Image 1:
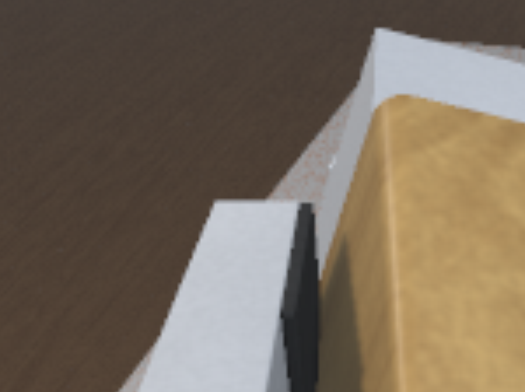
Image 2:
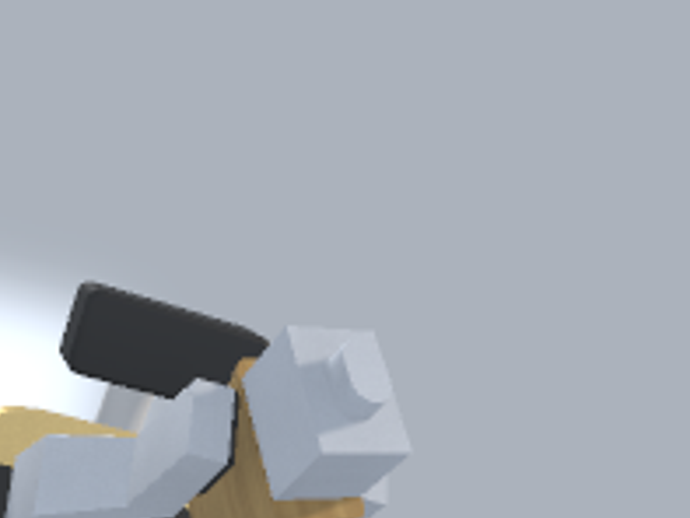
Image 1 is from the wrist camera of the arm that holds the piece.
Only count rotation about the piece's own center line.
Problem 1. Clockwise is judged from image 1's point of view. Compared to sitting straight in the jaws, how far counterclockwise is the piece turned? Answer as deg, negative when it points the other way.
-17

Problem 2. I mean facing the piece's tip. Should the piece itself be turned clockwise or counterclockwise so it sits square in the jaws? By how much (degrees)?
Clockwise, 17°

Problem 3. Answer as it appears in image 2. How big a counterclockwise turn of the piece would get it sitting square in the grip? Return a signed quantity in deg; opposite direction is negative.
-17
